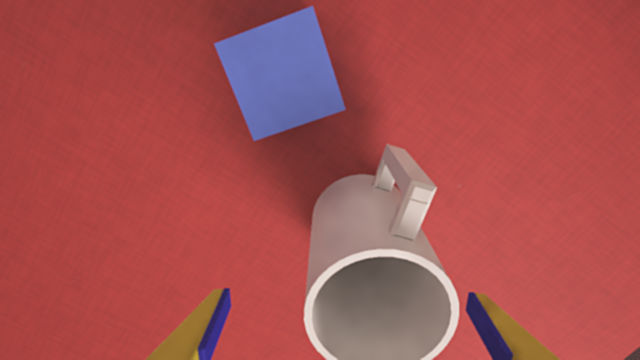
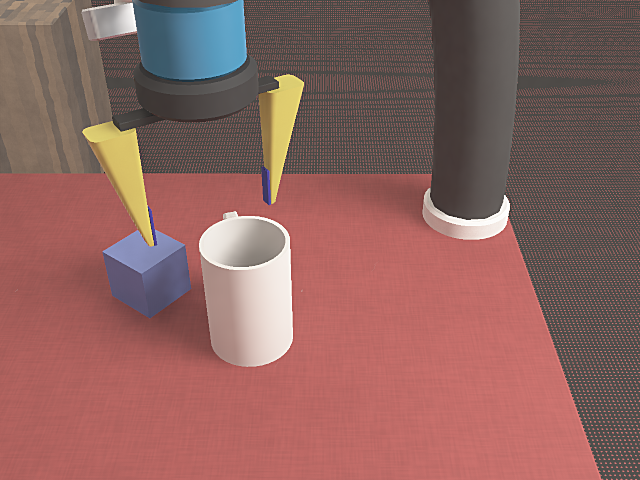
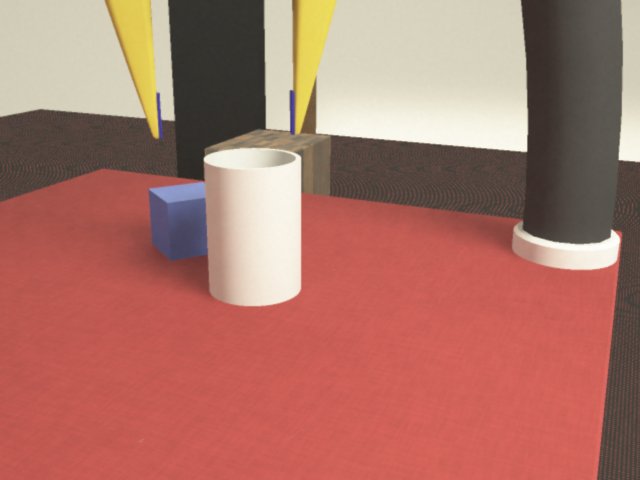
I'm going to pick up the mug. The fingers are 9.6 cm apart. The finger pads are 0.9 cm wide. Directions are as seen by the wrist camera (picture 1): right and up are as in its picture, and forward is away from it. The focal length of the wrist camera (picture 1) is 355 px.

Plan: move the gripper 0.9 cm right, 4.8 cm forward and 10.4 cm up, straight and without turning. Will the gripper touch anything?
Yes

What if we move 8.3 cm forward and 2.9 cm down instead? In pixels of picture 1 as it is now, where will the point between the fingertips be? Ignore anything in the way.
(337, 300)

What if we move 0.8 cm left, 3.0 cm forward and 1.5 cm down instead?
(327, 309)

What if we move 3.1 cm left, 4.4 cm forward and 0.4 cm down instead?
(282, 278)

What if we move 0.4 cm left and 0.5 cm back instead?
(338, 302)
